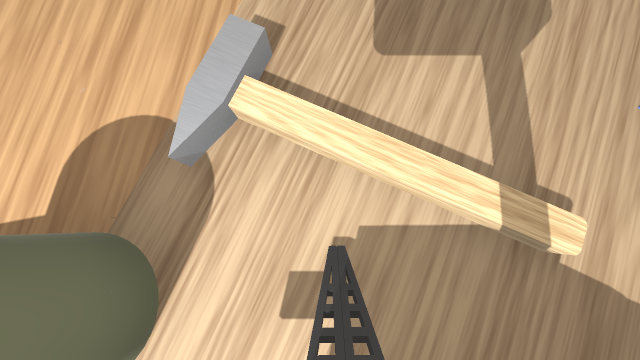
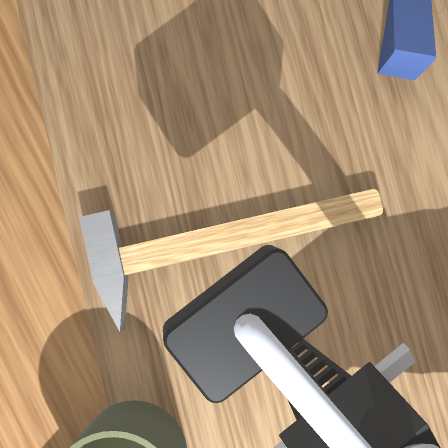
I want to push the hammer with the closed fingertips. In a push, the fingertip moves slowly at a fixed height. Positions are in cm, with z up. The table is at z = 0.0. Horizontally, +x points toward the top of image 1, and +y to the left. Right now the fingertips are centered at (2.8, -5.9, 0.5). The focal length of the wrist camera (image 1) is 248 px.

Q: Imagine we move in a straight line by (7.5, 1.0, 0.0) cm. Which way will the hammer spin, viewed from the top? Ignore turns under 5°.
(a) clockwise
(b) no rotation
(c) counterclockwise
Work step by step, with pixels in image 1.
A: The push goes from (336, 248) to (318, 111).
In image 1, it goes mostly up.
The center of mass is at (246, 93). Projected to the push's height, it's at (249, 98).
The push's line passes right of the center of mass.
Pushing up, right of the center of mass, turns it counterclockwise.
Answer: c

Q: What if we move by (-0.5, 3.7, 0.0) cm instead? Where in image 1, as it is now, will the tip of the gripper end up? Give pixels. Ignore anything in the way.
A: (264, 258)

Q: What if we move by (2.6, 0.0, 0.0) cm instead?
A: (336, 197)

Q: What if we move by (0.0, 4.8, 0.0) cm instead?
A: (244, 248)

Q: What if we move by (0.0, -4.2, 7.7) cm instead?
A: (564, 283)

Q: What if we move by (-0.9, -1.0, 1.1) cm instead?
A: (360, 270)
